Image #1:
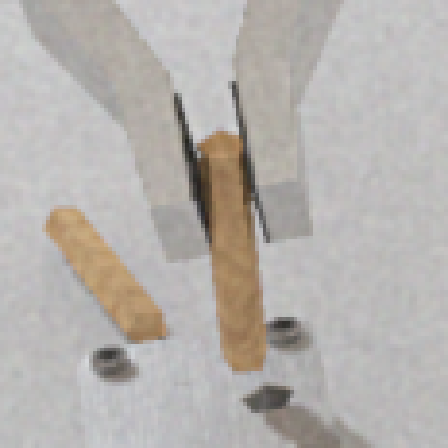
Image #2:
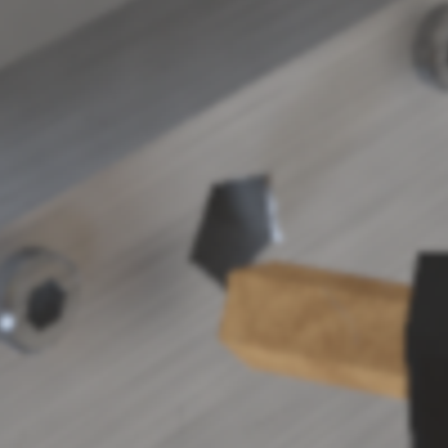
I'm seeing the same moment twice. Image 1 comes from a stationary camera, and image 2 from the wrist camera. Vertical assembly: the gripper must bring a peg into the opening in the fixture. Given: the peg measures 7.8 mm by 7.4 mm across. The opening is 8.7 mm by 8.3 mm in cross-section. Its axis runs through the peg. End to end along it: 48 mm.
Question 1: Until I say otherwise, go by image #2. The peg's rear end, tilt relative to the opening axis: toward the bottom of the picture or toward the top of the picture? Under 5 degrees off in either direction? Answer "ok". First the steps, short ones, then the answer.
Leading end at (245, 310)
10 mm back along its center line: (366, 333)
If it were straight, that would be at (352, 351)
The difference has a component of 21.8 px toward the top of the picture
At about 14.78 px/mm, that's 21.8 / 14.78 = 1.5 mm
Its rear end leans asin(1.5 / 10) = 9° that way, so its leading end points toward the bottom of the picture
Final answer: Up
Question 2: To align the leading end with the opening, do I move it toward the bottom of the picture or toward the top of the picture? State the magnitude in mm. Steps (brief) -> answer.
Leading end at (245, 310), opening at (236, 230)
Gap along the axis ≈ 5.0 mm
Pushed straight in, it lands at (194, 290)
Its miss has a component of 70.8 px toward the bottom of the picture
Scale that way ≈ 14.08 px/mm
Offset = 70.8 / 14.08 = 5.0 mm
Final answer: Up, 5.0 mm
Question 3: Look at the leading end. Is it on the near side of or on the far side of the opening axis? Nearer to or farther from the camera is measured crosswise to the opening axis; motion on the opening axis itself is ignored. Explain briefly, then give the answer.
Image #2: leading end at (245, 310), opening at (236, 230)
Image #1: leading end at (246, 361), opening at (268, 397)
Let g be the gap along the axis, d the offset away from image #2's camera, and s the offset downward in image #2
s ≈ 5.0 mm
In image #2 it looks 2.5 mm out along the axis: 0.76 g + 0.65 d - 0.01 s = 2.5
In image #1 it looks 6.8 mm out along the axis: 0.84 g - 0.41 d + 0.36 s = 6.8
Solving: g = 5.0 mm, d = -1.9 mm
Final answer: Near side
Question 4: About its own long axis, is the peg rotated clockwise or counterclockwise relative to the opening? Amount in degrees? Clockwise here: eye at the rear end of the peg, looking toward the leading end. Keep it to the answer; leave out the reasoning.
Clockwise, 1 degree
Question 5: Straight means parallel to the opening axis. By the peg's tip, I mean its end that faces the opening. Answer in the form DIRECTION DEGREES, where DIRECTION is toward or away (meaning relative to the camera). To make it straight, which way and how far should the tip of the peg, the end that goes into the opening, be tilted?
away 5
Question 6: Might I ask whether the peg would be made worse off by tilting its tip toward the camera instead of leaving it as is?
Yes
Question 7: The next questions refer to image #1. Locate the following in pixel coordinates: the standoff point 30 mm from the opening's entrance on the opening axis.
(241, 248)
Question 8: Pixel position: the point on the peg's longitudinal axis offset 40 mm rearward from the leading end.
(225, 179)
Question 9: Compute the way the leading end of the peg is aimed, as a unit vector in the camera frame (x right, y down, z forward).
[-0.06, 0.74, 0.67]
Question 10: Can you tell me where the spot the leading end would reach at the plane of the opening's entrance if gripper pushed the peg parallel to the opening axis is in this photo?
(250, 385)
